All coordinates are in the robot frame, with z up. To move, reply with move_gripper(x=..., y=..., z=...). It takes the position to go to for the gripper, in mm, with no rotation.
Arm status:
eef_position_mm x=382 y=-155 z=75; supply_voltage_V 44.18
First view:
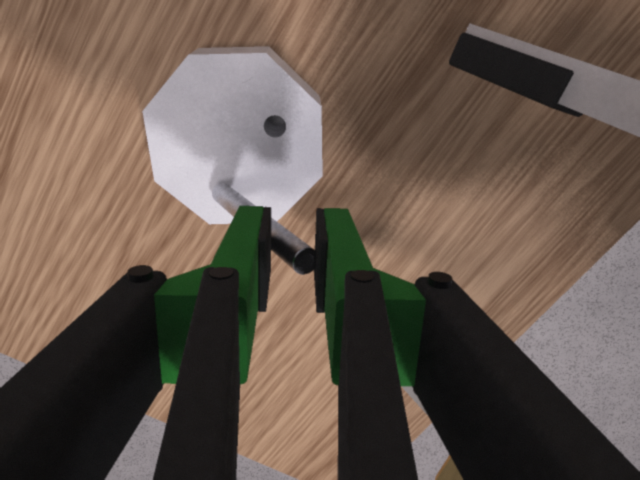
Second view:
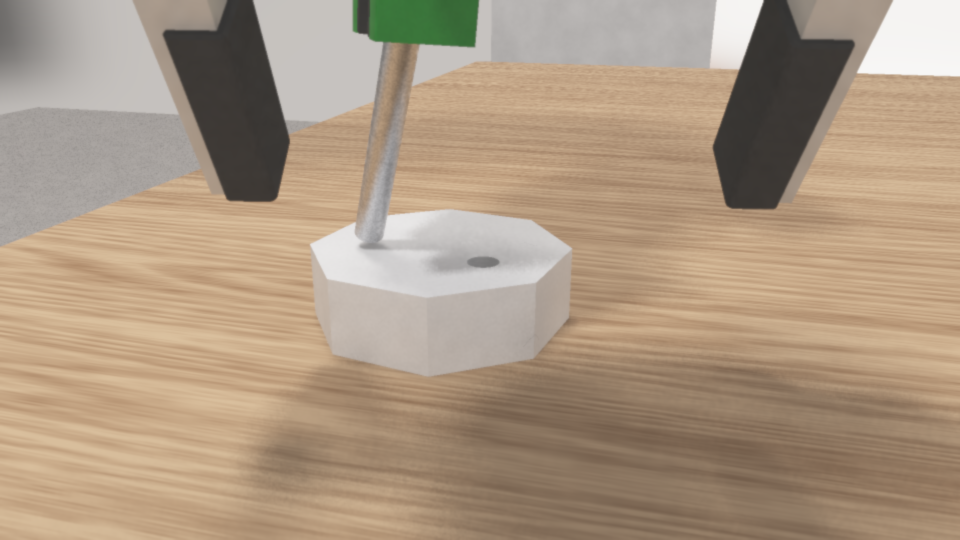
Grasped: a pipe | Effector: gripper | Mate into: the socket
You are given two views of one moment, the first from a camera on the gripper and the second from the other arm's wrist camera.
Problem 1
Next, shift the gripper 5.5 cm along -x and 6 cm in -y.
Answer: move_gripper(x=327, y=-215, z=75)
